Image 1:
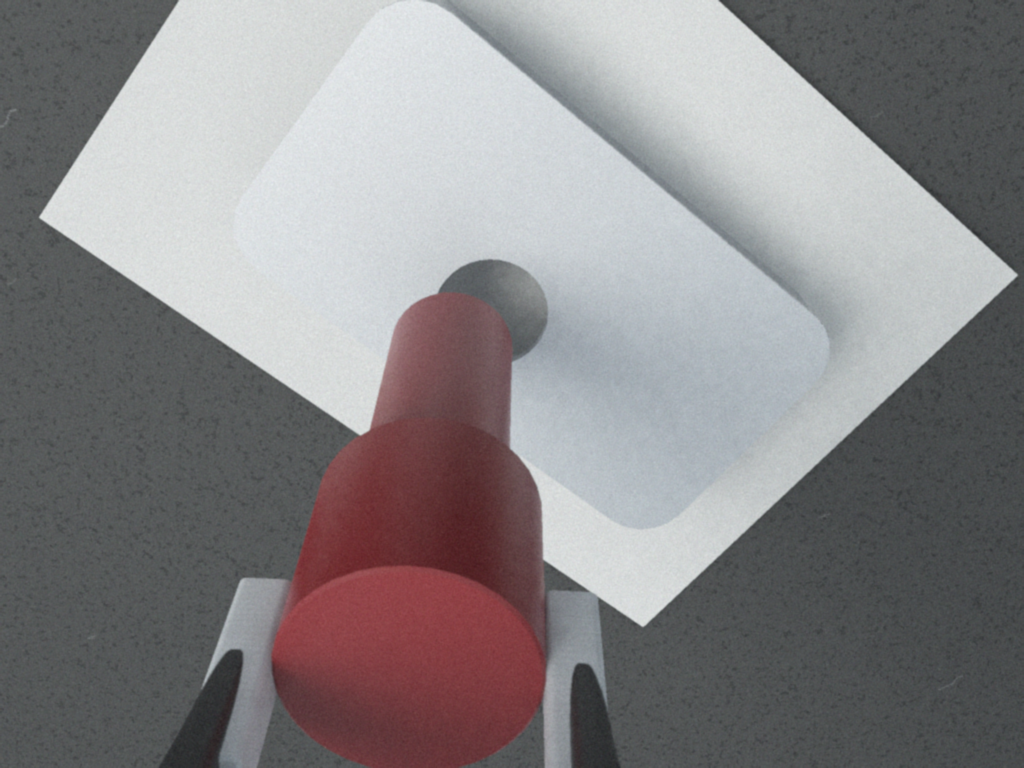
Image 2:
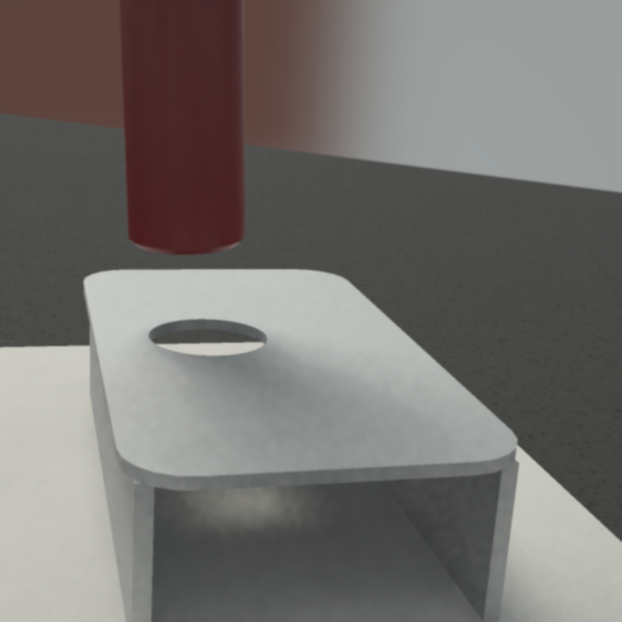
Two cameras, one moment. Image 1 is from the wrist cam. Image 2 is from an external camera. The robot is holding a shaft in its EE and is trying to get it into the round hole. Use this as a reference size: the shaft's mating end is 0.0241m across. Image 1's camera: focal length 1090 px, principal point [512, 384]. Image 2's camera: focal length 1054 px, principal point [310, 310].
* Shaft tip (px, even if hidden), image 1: [452, 344]
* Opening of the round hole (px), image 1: [490, 313]
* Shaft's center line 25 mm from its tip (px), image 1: [444, 407]
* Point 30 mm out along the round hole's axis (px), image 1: [489, 372]
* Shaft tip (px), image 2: [187, 241]
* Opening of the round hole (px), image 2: [208, 336]
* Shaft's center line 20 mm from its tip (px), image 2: [185, 145]
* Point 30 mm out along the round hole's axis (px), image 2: [213, 194]
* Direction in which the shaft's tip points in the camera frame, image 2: [-0.02, 0.95, 0.31]
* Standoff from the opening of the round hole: 0.019 m
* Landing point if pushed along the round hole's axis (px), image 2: [184, 327]
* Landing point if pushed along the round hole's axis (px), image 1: [455, 310]
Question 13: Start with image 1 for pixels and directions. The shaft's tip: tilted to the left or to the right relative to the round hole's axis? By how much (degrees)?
1° right
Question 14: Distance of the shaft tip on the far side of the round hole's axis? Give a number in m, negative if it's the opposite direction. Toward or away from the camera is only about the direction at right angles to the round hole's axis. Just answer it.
0.000
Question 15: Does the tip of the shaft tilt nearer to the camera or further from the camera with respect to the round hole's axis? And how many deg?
3° nearer
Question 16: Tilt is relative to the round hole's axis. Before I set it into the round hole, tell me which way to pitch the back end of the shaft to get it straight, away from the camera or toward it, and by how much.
Toward the camera by 3°
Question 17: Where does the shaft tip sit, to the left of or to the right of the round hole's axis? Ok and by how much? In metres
0.008 m left
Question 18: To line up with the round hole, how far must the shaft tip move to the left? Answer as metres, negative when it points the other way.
-0.008
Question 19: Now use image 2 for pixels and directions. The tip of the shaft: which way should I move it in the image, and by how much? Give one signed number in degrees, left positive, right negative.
3°
